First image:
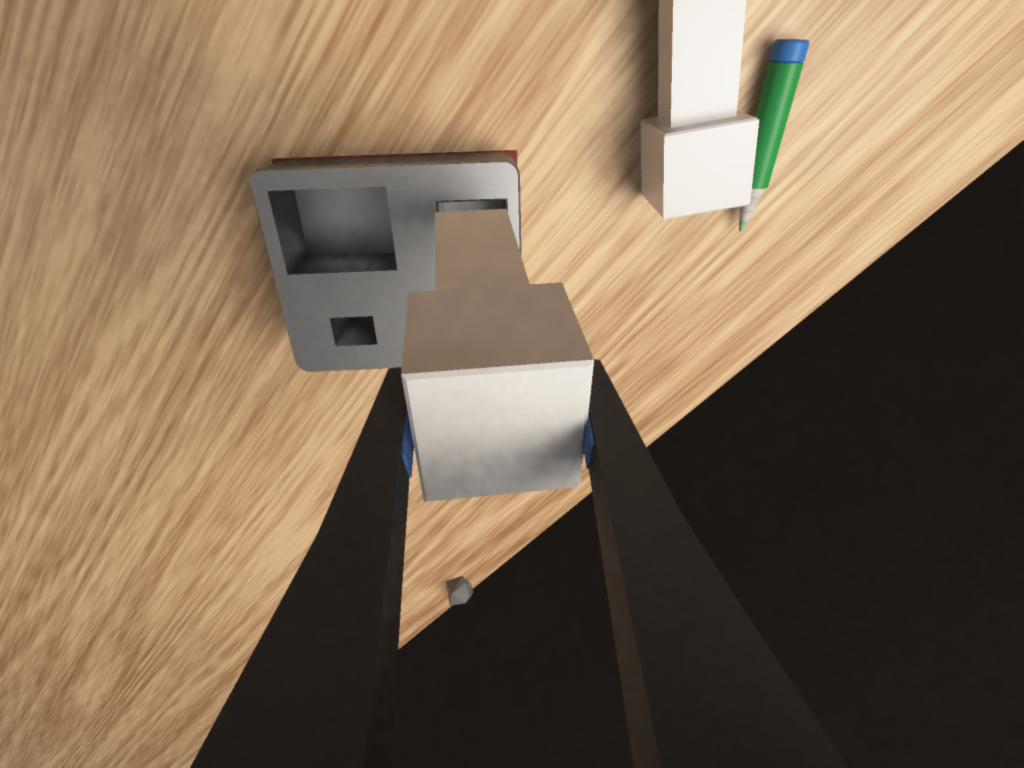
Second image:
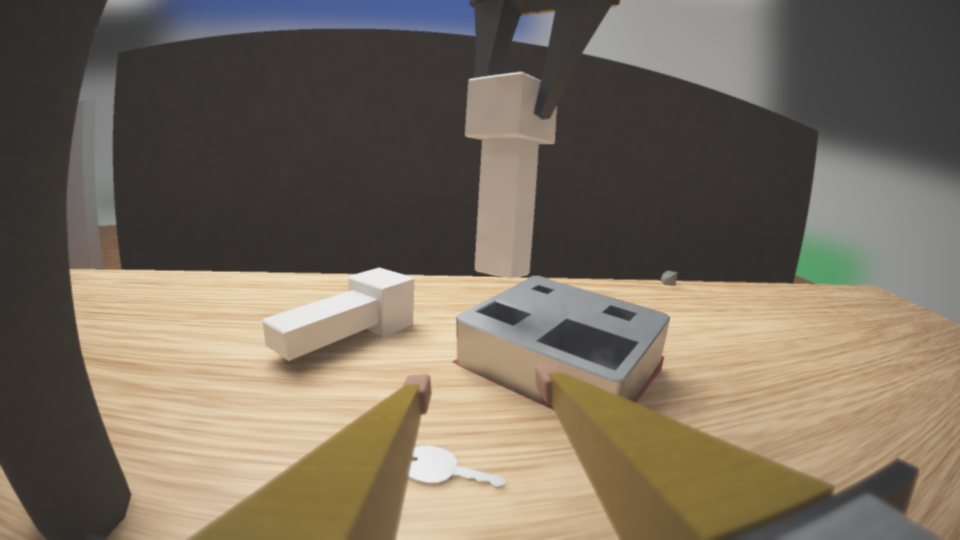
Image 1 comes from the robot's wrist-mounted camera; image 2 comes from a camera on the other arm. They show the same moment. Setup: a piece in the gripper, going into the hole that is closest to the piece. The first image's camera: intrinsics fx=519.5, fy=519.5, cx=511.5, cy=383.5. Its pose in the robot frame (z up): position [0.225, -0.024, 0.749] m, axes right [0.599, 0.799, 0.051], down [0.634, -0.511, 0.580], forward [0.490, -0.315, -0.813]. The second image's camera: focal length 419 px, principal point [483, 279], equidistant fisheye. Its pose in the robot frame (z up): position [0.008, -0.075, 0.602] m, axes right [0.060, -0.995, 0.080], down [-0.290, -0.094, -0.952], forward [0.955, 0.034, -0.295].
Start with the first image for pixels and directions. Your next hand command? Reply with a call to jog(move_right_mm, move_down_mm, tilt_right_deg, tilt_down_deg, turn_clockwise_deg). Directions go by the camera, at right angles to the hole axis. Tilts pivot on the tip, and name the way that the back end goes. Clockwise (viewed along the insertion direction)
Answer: jog(-0.2, 3.6, -4, -9, 0)
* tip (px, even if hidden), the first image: [472, 233]
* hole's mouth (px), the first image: [473, 226]
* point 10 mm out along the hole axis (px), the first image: [473, 231]
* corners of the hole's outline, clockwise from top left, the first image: [437, 203], [505, 200], [507, 249], [442, 252]
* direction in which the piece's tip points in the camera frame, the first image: [-0.11, -0.61, 0.78]
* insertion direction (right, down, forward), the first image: [-0.05, -0.48, 0.87]
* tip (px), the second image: [501, 273]
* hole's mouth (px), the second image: [504, 312]
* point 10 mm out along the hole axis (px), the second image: [504, 299]
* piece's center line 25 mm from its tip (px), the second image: [504, 237]
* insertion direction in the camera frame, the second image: [-0.01, 0.93, 0.38]
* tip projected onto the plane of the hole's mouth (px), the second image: [500, 313]
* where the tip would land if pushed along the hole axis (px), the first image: [473, 219]
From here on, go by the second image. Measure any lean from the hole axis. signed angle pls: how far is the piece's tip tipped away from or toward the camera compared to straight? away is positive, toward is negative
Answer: -10°
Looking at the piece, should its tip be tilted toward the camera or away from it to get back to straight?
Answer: away
